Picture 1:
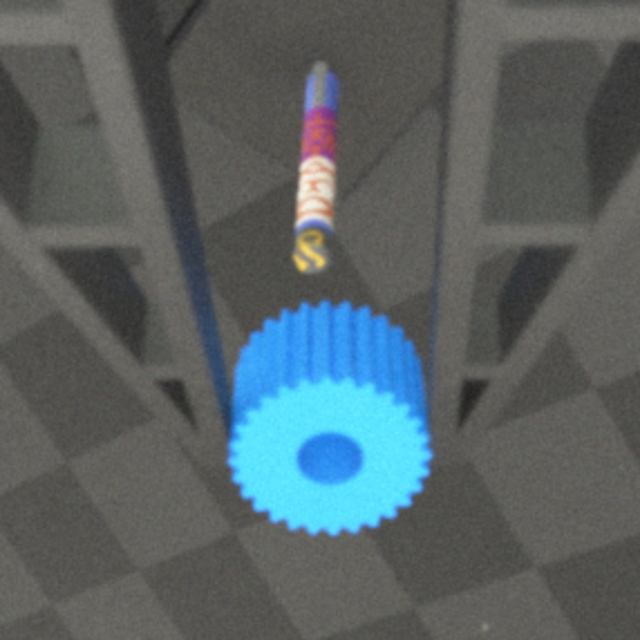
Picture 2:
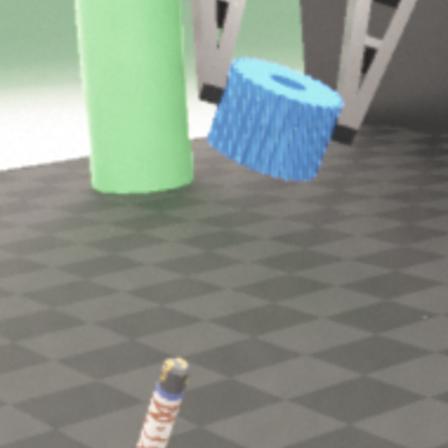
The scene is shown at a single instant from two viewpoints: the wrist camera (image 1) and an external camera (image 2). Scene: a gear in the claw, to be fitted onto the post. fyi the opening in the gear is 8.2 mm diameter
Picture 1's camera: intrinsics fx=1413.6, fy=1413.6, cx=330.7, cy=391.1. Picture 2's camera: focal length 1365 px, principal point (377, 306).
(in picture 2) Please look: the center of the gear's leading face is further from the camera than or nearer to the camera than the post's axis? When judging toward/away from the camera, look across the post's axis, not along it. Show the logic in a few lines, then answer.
Picture 2: leading end at (261, 155), post at (178, 363)
Picture 1: leading end at (329, 379), post at (312, 262)
Let g be the gap along the axis, d the offset away from picture 2's camera, and s the offset to the right in picture 2
s ≈ 3.0 mm
In picture 2 it looks 46.9 mm out along the axis: 0.83 g + 0.55 d = 46.9
In picture 1 it looks 15.0 mm out along the axis: 0.62 g - 0.78 d = 15.0
Solving: g = 45.4 mm, d = 16.8 mm
Final answer: Further

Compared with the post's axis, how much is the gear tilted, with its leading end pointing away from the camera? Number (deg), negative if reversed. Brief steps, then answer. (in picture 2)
If it were straight, the gear would be seen about 66° from end-on
It's seen about 73° from end-on
Its rear end leans 73 - 66 = 7° further from the camera, so its leading end points nearer to the camera
Final answer: -7

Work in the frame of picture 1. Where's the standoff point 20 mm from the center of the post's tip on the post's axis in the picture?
(307, 344)

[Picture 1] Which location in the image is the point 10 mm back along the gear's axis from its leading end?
(329, 426)

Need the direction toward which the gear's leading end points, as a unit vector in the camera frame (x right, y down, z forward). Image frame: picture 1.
[-0.01, -0.59, 0.81]

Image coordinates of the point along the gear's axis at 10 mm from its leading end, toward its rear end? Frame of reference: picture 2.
(277, 111)

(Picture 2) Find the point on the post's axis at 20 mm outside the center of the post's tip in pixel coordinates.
(203, 287)

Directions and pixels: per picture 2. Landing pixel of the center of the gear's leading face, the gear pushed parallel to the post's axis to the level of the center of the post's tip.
(204, 329)

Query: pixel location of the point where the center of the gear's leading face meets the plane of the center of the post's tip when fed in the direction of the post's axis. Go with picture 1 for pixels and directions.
(337, 178)
